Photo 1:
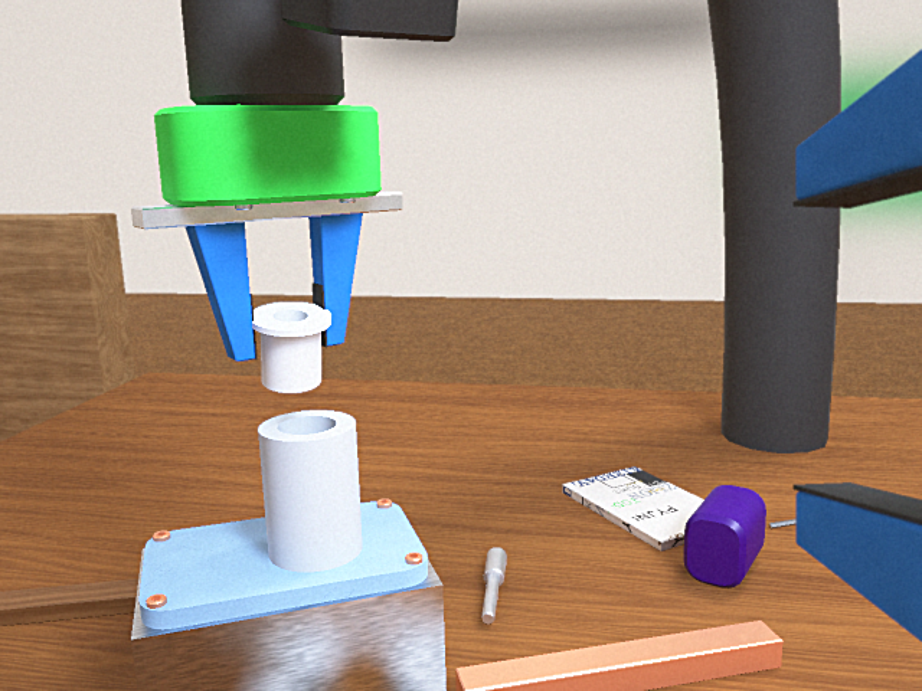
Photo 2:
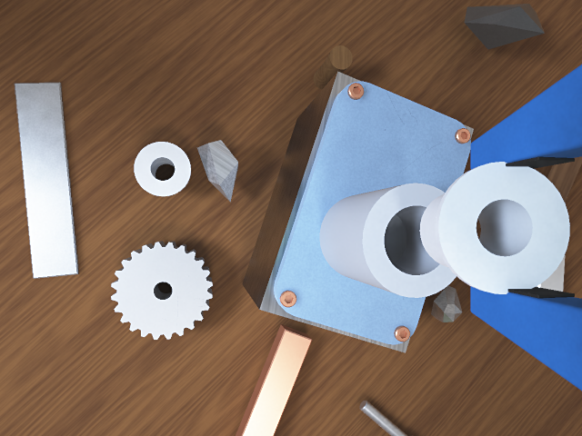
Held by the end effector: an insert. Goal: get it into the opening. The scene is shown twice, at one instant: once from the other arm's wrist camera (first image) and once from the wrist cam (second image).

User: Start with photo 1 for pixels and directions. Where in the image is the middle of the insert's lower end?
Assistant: x=291, y=380
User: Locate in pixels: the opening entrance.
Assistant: x=307, y=425
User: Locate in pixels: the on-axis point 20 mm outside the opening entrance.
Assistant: x=303, y=367
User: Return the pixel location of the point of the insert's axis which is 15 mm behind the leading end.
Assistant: x=290, y=338
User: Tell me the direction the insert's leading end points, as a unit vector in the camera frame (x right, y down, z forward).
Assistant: [-0.06, 0.92, 0.38]
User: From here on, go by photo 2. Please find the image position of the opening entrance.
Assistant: x=416, y=240
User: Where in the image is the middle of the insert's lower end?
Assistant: x=458, y=229
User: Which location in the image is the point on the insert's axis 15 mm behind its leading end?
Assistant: x=486, y=228
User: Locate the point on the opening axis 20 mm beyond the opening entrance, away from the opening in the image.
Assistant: x=456, y=242
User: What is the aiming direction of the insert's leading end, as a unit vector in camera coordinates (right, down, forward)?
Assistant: [-0.03, 0.02, 1.00]
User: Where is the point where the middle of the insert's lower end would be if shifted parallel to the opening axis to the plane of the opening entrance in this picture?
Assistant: x=427, y=229
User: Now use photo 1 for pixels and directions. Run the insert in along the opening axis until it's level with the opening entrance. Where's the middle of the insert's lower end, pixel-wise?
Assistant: x=294, y=424
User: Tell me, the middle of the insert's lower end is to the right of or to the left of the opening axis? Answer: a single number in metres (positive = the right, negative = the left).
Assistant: -0.0041
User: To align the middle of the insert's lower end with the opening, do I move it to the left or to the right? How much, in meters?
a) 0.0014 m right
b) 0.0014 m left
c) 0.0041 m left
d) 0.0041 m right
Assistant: d
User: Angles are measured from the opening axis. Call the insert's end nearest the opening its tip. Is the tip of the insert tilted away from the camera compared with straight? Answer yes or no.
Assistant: yes
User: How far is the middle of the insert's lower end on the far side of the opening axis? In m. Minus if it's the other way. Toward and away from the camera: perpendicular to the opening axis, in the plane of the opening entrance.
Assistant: 0.0017
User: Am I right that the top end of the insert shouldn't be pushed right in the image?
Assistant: Yes
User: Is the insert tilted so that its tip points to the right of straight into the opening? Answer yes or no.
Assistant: no
